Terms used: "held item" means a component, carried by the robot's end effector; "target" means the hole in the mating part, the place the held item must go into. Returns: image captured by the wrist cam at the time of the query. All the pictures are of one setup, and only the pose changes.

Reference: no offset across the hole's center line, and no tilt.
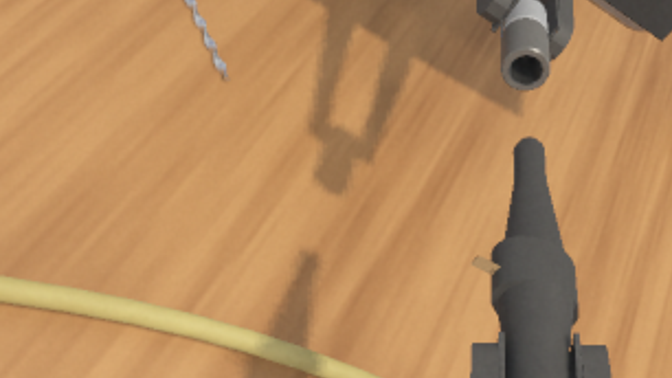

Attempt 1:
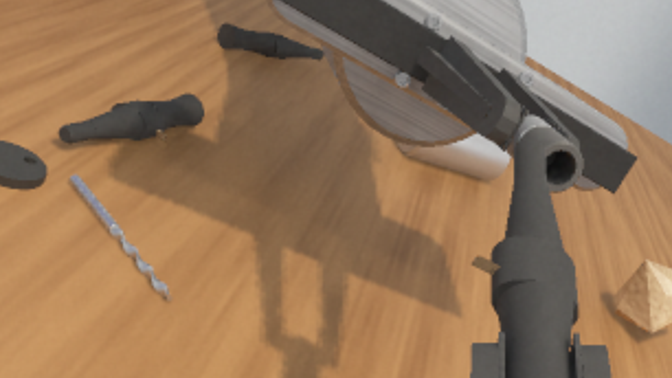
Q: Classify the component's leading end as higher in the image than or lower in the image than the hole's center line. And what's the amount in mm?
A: 5.8 mm higher
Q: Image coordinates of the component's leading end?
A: (528, 146)

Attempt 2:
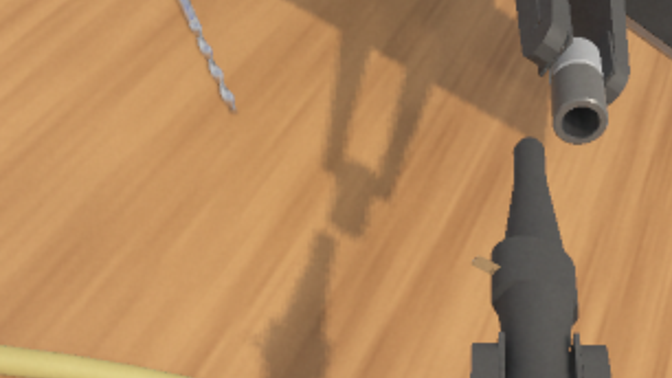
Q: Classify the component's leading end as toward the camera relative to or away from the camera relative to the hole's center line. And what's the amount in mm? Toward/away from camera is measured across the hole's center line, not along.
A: 4.4 mm away
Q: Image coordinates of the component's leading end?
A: (528, 146)
